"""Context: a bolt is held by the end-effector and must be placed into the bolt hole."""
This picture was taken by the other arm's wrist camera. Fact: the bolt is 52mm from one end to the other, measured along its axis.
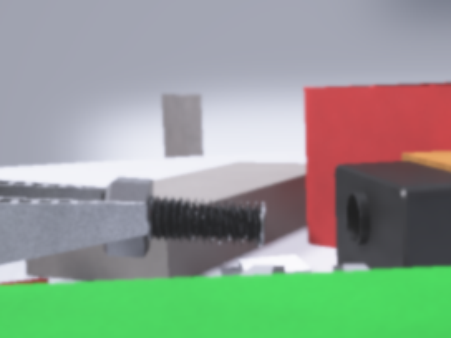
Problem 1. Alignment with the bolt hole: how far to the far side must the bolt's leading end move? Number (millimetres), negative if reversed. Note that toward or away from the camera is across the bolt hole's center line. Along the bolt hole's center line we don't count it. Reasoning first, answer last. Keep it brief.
Tip at [264, 224], bolt hole at [353, 217]
Gap along the axis ≈ 31.1 mm
Pushed straight in, it lands at [350, 218]
Its miss has a component of 2.9 px to the far side
Scale that way ≈ 0.8 px/mm
Offset = 2.9 / 0.8 = 3.6 mm
=> -3.6
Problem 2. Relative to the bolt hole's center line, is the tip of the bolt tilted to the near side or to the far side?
near side
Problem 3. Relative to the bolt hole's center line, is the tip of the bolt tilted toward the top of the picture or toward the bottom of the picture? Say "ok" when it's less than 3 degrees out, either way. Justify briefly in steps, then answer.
Tip at [264, 224]
30 mm back along its center line: [175, 219]
If it were straight, that would be at [175, 230]
The difference has a component of 11.6 px toward the top of the picture
At about 2.96 px/mm, that's 11.6 / 2.96 = 3.9 mm
Its tail end leans asin(3.9 / 30) = 7° that way, so its tip points toward the bottom of the picture
=> down
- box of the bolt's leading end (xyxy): [262, 203, 265, 245]
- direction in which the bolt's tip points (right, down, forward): [0.99, 0.07, 0.10]
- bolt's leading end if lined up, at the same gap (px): [265, 223]
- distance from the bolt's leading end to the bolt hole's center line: 3.7 mm
